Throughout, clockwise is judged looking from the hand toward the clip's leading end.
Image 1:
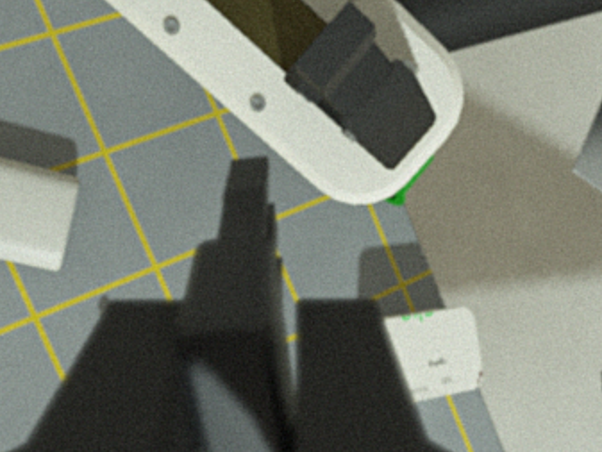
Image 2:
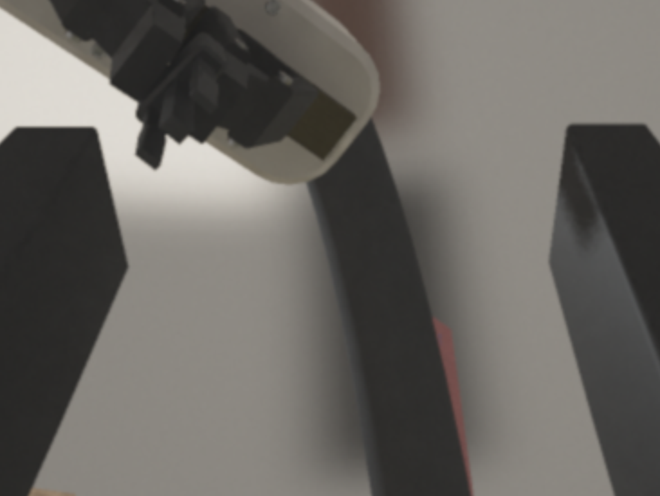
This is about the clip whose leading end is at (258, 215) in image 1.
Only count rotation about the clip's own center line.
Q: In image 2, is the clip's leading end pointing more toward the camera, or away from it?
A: Toward

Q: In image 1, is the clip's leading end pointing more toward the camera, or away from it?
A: Away

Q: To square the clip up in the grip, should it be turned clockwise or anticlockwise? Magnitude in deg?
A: 6° clockwise

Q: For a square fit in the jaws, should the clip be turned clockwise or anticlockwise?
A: Clockwise
